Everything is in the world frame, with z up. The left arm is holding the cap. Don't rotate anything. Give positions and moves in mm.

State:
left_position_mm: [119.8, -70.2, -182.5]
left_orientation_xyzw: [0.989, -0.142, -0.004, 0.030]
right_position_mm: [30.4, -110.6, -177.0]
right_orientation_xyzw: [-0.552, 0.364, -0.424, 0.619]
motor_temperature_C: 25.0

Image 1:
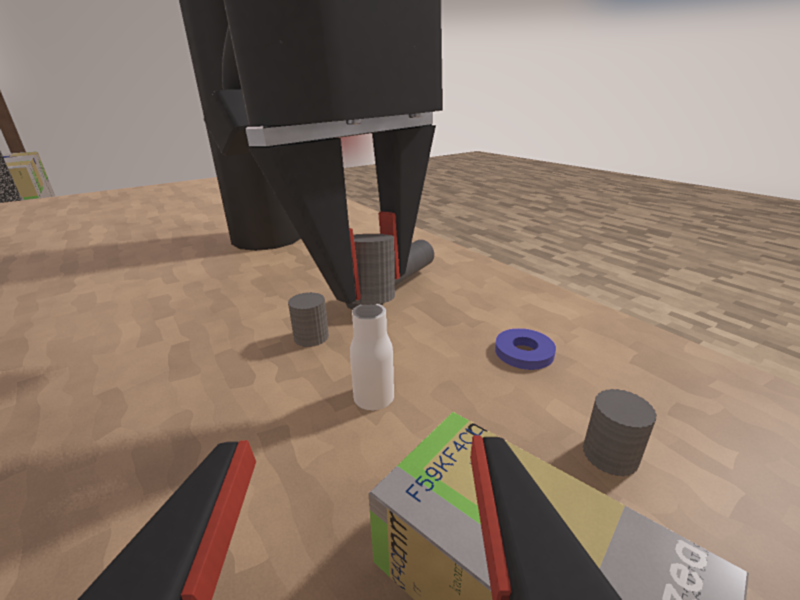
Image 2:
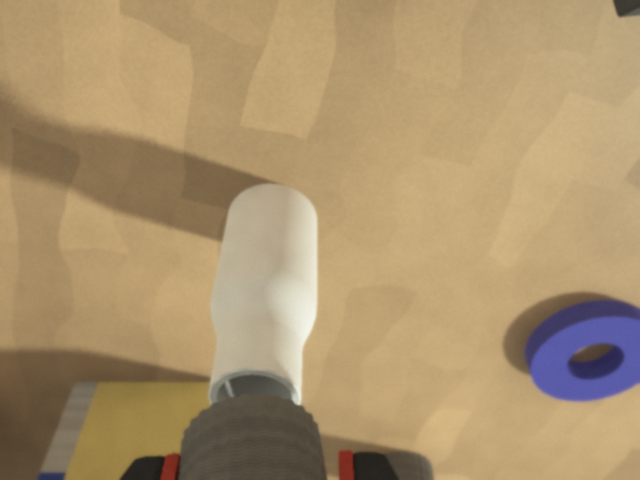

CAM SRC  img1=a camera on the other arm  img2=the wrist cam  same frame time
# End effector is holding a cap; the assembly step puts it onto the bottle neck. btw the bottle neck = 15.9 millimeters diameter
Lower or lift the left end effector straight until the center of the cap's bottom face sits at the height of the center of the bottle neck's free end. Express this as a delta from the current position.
[0.0, 0.0, -7.6]
